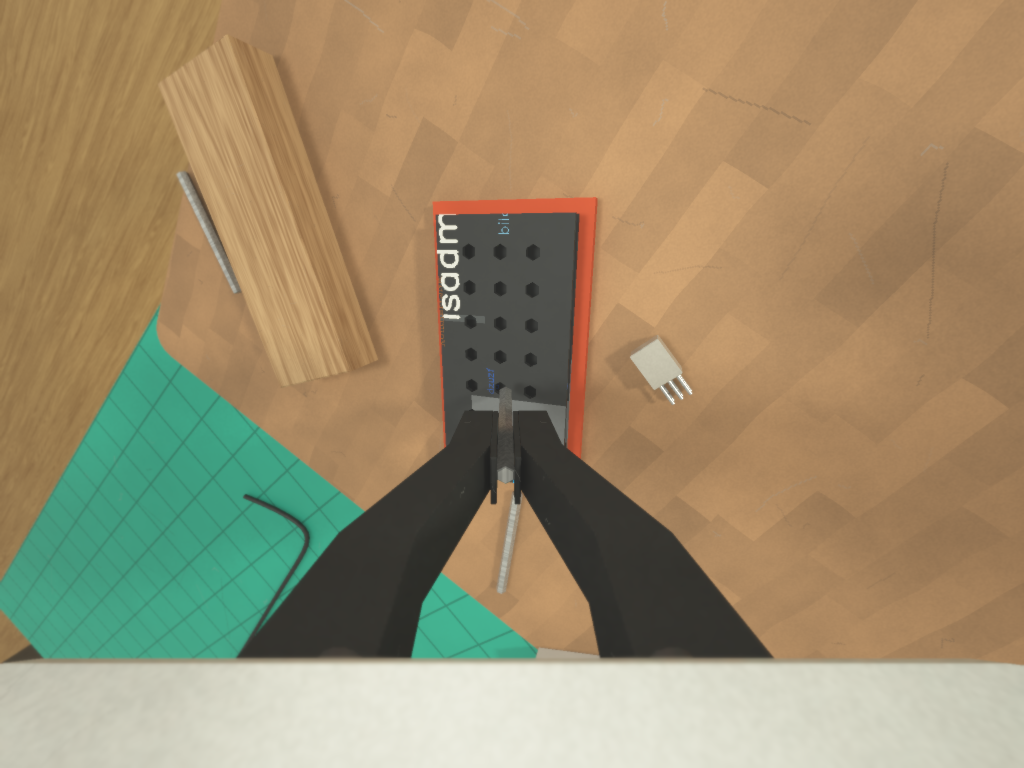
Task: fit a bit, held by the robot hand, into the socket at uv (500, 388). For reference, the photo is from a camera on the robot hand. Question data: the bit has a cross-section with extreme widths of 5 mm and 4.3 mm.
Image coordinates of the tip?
(505, 392)
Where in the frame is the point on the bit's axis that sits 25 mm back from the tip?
(505, 420)
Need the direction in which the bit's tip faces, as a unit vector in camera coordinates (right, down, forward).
[0.00, -0.33, 0.94]
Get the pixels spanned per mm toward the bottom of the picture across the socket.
2.4
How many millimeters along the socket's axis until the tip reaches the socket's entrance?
8.0 mm
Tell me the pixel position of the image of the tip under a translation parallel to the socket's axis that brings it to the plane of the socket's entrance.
(512, 386)
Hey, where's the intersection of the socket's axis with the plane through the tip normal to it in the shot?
(493, 395)
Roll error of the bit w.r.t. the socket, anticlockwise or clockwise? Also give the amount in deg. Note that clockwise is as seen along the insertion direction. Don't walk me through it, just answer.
0.0°
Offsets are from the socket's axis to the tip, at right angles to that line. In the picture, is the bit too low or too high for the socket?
It's too high in the picture.
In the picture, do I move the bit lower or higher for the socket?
Move it lower in the picture.
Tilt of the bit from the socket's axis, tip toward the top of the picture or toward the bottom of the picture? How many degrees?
1.2° up
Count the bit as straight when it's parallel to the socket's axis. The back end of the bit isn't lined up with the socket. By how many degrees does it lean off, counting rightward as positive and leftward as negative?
+18.6°
